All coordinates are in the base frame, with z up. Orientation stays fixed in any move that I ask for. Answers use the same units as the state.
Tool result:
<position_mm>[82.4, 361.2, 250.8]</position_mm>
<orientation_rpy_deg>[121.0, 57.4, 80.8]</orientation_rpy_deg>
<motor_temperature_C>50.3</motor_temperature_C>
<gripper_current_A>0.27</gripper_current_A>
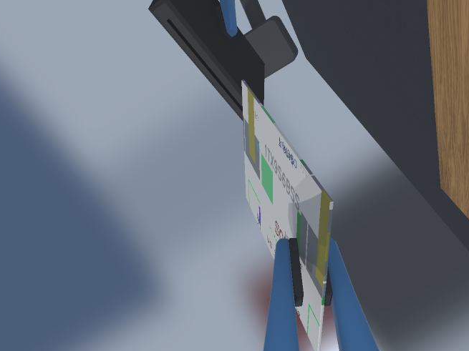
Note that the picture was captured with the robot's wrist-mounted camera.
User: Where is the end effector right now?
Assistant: [82.4, 361.2, 250.8]
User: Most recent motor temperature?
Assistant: 50.3 C
